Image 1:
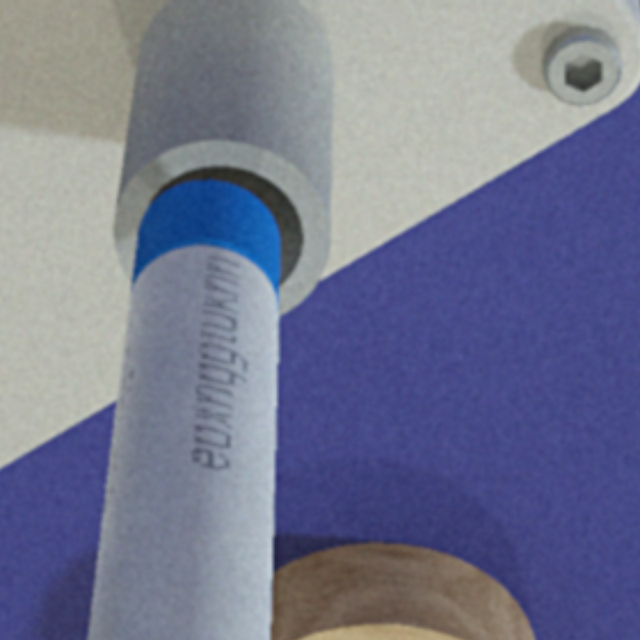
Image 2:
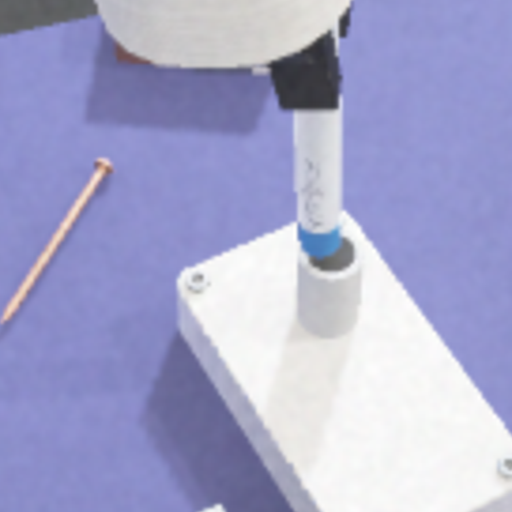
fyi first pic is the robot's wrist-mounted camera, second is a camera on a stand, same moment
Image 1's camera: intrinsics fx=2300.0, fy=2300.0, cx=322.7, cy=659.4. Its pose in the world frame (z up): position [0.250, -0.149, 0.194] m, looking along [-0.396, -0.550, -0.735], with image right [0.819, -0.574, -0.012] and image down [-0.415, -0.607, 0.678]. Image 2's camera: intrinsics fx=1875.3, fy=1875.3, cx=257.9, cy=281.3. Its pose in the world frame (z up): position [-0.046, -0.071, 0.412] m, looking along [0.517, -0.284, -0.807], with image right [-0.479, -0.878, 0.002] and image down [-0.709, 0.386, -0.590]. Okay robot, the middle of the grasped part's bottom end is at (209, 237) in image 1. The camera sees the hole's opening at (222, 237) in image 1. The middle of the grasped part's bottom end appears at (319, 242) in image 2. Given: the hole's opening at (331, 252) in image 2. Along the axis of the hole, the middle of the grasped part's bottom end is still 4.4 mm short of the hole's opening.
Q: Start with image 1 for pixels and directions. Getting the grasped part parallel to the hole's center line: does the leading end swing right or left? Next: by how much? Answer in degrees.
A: 0°
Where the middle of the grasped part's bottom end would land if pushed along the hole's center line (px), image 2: (319, 253)
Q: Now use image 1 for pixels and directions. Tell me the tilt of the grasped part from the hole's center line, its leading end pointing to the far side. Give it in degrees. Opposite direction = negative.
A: 3
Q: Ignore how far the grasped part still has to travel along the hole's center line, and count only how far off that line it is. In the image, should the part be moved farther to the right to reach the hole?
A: Yes
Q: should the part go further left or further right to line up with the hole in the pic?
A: further right
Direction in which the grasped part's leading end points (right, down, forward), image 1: [0.00, -0.64, 0.76]
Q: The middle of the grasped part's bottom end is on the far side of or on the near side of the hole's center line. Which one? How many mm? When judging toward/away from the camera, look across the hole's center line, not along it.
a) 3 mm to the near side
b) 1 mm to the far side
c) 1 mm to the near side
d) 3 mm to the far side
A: a
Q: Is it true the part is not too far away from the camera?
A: Yes
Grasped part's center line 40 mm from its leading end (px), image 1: (184, 574)
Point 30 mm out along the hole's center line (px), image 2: (335, 174)
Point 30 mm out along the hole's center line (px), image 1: (202, 485)
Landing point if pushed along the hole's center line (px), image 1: (211, 204)
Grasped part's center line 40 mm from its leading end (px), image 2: (317, 133)
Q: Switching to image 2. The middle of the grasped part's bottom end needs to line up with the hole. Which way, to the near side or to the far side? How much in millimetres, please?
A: Far side, 1 mm
